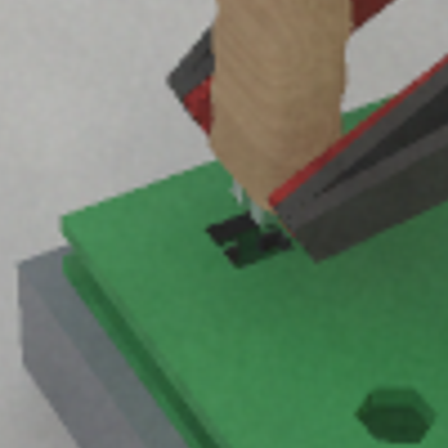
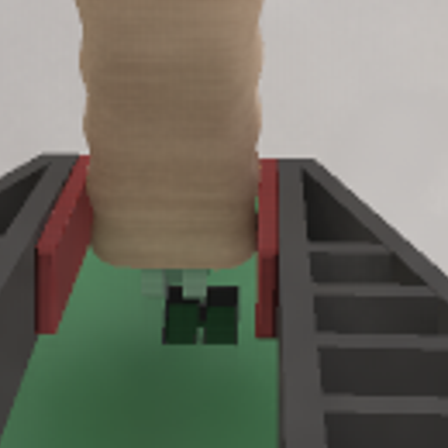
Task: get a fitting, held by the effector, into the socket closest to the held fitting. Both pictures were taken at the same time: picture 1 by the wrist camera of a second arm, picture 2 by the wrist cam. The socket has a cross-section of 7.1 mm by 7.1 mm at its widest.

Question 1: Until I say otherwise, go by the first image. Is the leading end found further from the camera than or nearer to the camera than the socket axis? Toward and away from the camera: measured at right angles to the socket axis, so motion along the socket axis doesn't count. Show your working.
The first image: leading end at (270, 205), socket at (249, 237)
The second image: leading end at (176, 276), socket at (201, 314)
Let g be the gap along the axis, d the offset away from the first image's camera, and s the offset to the right in the first image
s ≈ 2.1 mm
In the first image it looks 3.6 mm out along the axis: 0.72 g + 0.69 d = 3.6
In the second image it looks 3.6 mm out along the axis: 0.66 g - 0.44 d - 0.61 s = 3.6
Solving: g = 6.4 mm, d = -1.5 mm
So: Nearer

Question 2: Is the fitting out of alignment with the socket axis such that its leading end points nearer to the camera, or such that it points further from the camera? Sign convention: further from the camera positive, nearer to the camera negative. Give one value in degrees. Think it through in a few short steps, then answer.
Leading end at (270, 205)
20 mm back along its center line: (278, 63)
If it were straight, that would be at (278, 63)
The difference has a component of 0.0 px further from the camera
At about 6.18 px/mm, that's 0.0 / 6.18 = 0.0 mm
Its top leans asin(0.0 / 20) = 0° that way
So: 0
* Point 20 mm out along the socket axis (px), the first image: (255, 101)
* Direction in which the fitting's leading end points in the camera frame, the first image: [0.02, 0.72, 0.70]
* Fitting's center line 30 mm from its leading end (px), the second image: (171, 34)
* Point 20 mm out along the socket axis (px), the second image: (200, 167)
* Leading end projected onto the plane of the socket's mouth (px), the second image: (177, 322)
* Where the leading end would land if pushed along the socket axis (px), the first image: (267, 247)

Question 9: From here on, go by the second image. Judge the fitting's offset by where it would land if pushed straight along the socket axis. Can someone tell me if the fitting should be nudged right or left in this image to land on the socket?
It should be nudged right.

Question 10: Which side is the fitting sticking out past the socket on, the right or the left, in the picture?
left

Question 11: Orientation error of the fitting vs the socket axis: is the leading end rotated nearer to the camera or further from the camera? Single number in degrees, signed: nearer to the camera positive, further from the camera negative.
0
